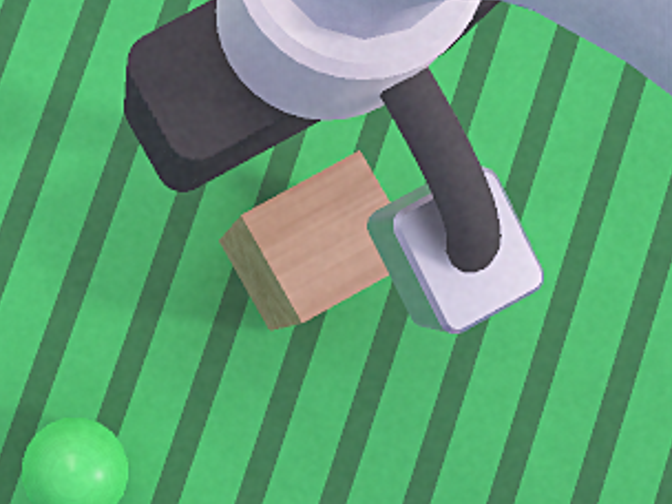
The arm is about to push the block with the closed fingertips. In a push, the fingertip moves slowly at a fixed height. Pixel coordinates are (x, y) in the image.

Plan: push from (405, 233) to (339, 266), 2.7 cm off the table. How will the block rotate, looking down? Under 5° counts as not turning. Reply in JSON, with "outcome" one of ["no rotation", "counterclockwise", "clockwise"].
{"outcome": "clockwise"}
